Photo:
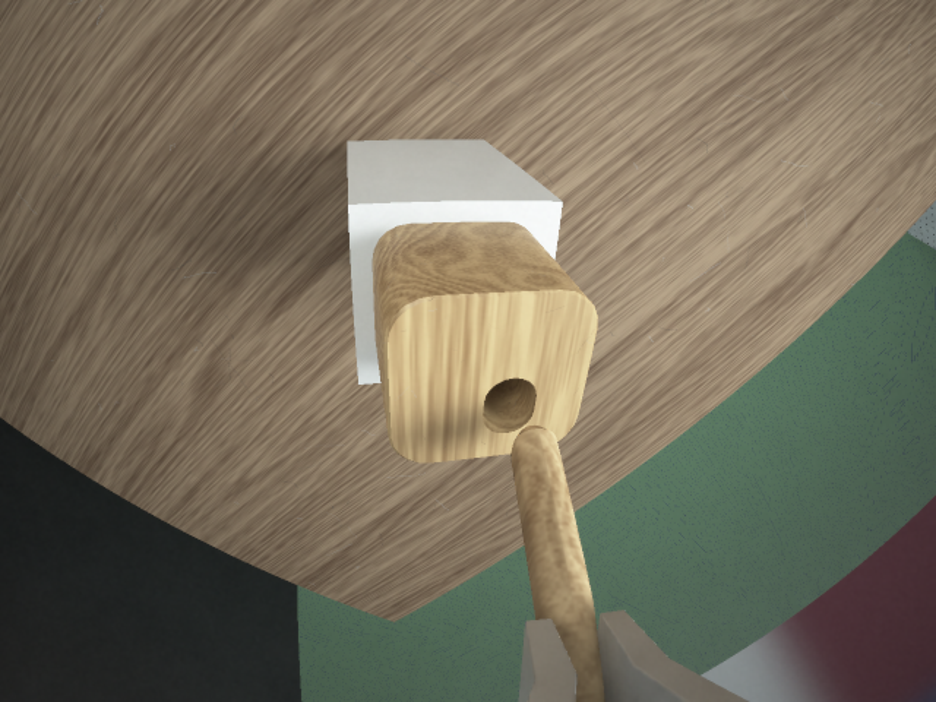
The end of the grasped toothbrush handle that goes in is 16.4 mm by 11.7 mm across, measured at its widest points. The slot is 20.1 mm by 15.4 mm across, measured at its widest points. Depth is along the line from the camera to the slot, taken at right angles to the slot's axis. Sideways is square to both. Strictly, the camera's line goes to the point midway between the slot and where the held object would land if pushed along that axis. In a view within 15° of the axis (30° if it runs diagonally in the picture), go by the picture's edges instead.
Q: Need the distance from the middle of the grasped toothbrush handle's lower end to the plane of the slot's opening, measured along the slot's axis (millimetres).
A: 10.3 mm
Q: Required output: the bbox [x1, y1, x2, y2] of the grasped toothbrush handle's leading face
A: [517, 425, 544, 448]
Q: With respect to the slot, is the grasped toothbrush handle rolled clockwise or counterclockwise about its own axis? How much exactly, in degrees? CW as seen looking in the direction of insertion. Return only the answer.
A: 0°
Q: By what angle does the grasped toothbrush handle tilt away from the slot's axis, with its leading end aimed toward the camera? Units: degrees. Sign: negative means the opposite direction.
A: +4
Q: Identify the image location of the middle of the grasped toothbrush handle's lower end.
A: (531, 437)
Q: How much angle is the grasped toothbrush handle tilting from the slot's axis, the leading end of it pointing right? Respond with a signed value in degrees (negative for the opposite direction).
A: +10
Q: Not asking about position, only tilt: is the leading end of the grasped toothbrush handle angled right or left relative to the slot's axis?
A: right
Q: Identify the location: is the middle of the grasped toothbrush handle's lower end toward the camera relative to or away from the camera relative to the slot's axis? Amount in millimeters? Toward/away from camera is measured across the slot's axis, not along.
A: away, 4.0 mm
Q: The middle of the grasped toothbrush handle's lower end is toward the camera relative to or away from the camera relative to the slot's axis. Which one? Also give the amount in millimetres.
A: away, 4.0 mm
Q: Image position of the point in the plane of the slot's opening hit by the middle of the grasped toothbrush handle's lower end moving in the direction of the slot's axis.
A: (520, 413)
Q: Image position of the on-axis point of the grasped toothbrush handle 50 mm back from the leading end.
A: (563, 608)
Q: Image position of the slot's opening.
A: (509, 406)
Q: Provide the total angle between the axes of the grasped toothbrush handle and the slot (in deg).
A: 11°
